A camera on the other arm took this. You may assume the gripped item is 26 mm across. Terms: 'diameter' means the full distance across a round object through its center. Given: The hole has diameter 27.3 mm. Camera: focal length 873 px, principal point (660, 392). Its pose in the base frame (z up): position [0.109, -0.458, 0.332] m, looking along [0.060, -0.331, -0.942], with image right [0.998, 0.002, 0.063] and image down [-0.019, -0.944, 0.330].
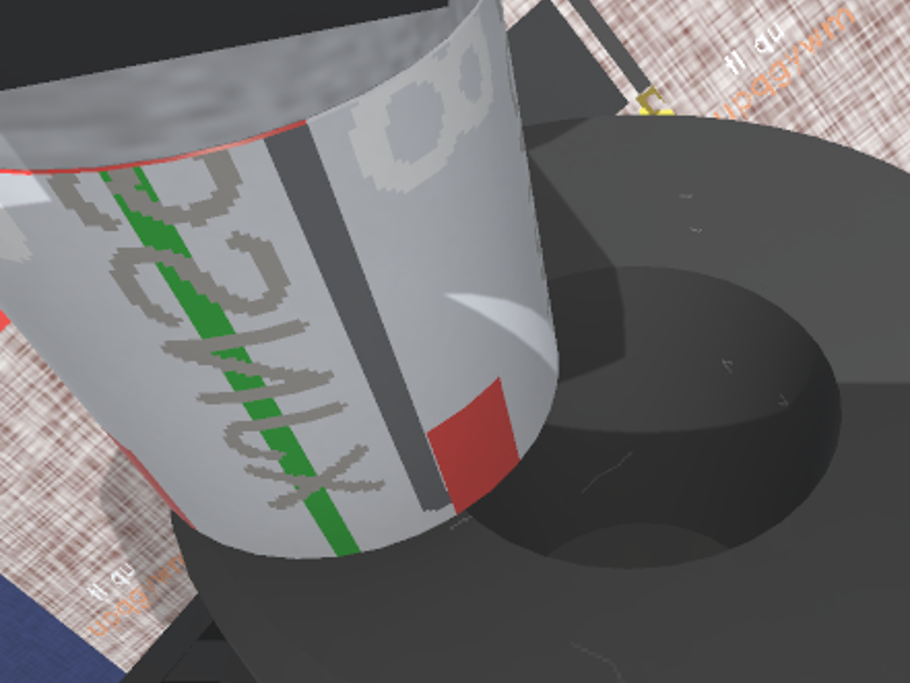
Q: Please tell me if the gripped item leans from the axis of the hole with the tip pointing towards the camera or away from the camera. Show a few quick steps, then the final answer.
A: Tip at (358, 382)
20 mm back along its center line: (238, 111)
If it were straight, that would be at (257, 90)
The difference has a component of 16.7 px towards the camera
At about 9.8 px/mm, that's 16.7 / 9.8 = 1.7 mm
Its tail end leans asin(1.7 / 20) = 5° that way, so its tip points away from the camera
=> away

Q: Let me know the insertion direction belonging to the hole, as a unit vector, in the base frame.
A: [0.03, -0.90, -0.44]

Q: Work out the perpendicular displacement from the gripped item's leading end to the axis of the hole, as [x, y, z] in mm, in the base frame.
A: [17.8, 0.2, 0.9]

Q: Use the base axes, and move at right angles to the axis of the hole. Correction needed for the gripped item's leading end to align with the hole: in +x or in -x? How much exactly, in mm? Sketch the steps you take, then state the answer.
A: Move right ≈ 17.3 mm, along [0.98, 0.12, -0.17]
Move away from the camera ≈ -4.3 mm, along [-0.20, 0.43, -0.88]
x: 17.3 × 0.98 + -4.3 × -0.2 = 17.8 mm
=> +x, 17.8 mm

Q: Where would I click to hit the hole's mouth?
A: (633, 392)

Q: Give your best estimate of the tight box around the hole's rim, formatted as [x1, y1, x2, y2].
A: [424, 267, 841, 566]

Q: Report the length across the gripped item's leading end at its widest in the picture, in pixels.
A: 424 px

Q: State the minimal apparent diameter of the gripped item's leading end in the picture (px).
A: 295 px

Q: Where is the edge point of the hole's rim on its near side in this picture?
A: (691, 561)

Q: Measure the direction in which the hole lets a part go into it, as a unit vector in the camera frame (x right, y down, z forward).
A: [0.00, 0.70, 0.71]

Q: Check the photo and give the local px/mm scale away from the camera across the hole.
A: 11.0

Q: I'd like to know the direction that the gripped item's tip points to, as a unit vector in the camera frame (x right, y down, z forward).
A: [0.01, 0.63, 0.78]

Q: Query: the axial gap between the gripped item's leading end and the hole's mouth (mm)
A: 1.2 mm

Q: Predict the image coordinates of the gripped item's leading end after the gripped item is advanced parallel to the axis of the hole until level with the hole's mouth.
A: (363, 395)

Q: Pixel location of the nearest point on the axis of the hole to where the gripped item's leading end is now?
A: (633, 379)
